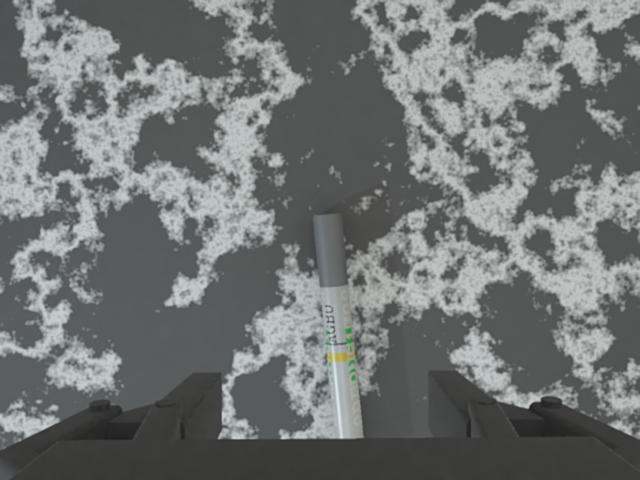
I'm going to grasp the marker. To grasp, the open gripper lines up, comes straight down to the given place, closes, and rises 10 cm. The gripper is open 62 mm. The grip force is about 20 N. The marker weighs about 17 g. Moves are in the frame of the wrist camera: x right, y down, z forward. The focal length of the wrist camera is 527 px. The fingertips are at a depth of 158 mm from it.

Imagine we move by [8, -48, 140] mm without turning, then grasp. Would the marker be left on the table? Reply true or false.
false

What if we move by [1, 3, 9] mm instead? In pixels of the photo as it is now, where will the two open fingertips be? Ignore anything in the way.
[230, 403] and [426, 402]
